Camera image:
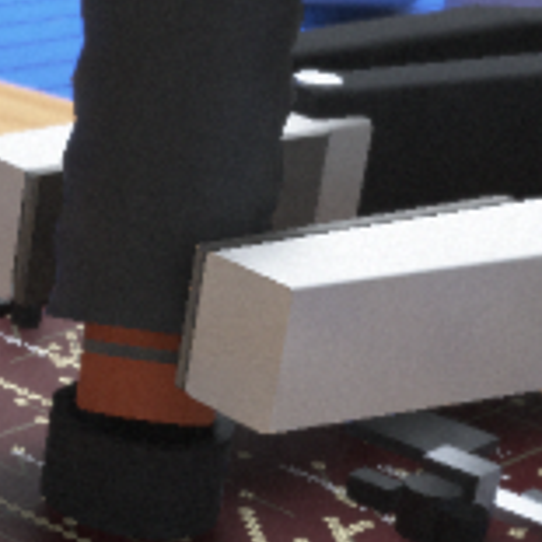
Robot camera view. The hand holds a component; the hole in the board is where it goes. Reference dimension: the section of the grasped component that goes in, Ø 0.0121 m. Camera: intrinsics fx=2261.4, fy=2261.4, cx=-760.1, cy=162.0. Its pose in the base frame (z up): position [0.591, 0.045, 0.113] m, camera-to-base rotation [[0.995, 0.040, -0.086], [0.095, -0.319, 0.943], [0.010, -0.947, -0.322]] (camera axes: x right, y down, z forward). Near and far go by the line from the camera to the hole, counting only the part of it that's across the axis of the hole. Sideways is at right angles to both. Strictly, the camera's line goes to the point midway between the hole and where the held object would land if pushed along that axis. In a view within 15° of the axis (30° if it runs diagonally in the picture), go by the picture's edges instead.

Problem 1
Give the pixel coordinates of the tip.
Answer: (143, 415)
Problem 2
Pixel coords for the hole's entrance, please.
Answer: (141, 413)
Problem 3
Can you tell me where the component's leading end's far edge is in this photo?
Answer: (144, 411)
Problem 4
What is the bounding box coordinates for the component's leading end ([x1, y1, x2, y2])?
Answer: [78, 405, 209, 425]
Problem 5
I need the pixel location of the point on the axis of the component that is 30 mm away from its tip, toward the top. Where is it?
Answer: (179, 97)
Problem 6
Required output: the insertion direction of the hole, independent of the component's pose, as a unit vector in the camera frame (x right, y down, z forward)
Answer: [-0.01, 0.95, 0.32]
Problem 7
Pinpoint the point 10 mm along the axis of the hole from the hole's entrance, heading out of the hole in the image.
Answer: (155, 316)
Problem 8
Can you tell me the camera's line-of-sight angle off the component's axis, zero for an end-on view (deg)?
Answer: 86°
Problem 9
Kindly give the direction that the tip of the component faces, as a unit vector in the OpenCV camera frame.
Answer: [-0.11, 0.99, 0.01]
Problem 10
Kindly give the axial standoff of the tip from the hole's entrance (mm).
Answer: 2 mm
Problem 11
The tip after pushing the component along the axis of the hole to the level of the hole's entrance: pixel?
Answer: (140, 435)
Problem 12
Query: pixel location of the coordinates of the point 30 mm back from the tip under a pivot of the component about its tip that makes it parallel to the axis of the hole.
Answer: (190, 109)
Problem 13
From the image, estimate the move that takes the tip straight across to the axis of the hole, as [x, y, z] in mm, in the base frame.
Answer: [1.5, 5.1, 0.0]
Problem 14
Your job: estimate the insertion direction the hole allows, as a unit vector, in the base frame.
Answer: [0.00, 0.00, -1.00]
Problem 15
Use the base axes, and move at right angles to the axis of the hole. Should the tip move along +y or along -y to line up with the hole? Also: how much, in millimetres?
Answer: +y, 5 mm
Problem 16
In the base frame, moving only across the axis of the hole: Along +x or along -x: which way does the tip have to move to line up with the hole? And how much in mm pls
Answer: +x, 1 mm
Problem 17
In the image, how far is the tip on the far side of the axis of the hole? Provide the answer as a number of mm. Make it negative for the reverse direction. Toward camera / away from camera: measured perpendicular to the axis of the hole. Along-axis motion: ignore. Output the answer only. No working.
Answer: -5
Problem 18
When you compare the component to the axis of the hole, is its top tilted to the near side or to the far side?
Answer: far side
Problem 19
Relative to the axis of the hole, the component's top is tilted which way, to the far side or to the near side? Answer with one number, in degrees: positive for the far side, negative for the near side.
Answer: 19
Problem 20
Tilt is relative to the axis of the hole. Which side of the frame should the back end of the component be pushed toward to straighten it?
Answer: Right
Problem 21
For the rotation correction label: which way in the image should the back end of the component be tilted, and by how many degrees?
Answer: Right, 2°
